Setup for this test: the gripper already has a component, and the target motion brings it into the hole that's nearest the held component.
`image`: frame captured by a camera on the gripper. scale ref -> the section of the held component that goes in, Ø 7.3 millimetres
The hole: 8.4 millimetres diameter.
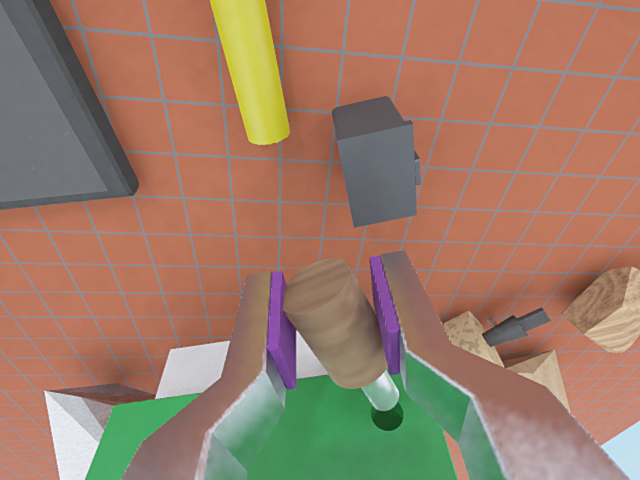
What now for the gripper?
Tilt the component's tail end 19° to the right and 10° nearer to the camera, pivoting on its leading end. Move the component 1.7 mm nearer to the camera. Then guide it straight in.
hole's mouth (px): (386, 413)
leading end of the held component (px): (385, 397)
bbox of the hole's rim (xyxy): [370, 397, 403, 431]
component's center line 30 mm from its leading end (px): (333, 315)
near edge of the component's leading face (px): (385, 411)
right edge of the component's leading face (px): (399, 394)
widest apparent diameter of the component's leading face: 29 px
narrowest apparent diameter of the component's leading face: 25 px
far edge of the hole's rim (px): (385, 397)
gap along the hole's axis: 5.3 mm
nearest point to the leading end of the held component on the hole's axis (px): (386, 404)
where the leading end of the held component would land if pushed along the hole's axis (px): (386, 406)
